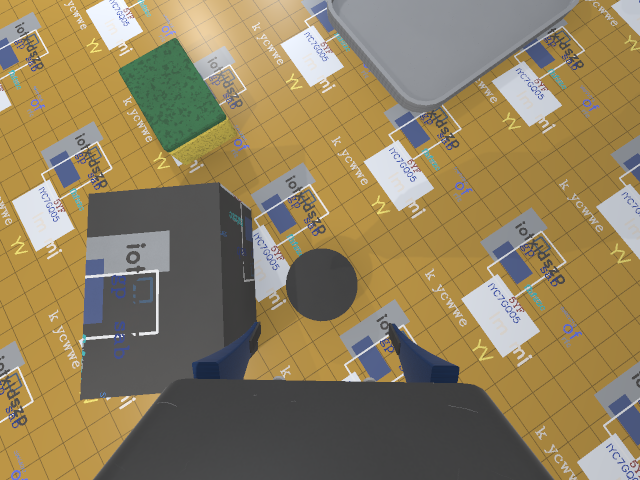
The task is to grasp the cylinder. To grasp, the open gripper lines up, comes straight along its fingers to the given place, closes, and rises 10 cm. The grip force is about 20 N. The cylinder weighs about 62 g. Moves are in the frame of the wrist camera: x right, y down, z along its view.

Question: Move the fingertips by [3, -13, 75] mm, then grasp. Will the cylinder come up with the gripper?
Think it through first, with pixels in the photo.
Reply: Open fingertips: [283, 285] and [368, 285]
Their height above the table: 9 mm
Way in: clear.
The fingers overlap it by 14 mm from their tips.
Width at the pads: 64 mm
Once gripped, the pads press on it head-on.
Weight: about 62 g
Center of mass: [321, 283]
The pads can hold that.
Answer: Yes.
